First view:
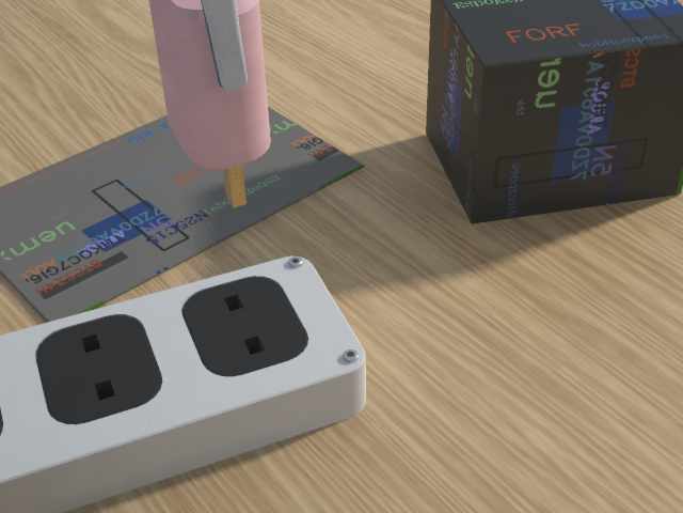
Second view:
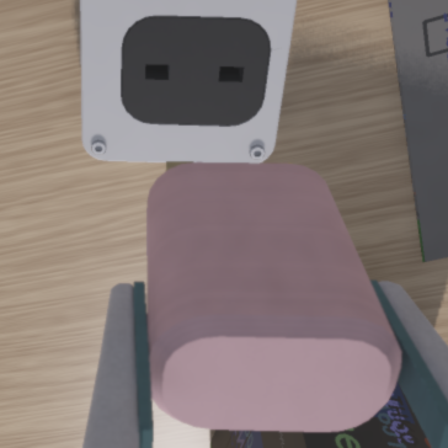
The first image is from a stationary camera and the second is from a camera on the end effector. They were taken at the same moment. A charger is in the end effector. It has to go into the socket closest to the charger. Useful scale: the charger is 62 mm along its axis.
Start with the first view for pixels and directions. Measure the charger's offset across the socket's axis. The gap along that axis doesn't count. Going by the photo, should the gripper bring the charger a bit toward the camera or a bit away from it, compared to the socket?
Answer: A bit toward the camera, 4.1 mm.
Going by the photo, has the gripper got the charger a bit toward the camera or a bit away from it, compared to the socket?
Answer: A bit away from the camera, 4.1 mm.
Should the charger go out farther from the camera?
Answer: No
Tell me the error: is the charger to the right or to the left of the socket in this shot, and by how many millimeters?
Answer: To the left, 0.6 millimeters
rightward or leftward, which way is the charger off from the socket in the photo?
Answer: leftward
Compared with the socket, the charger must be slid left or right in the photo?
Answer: Right
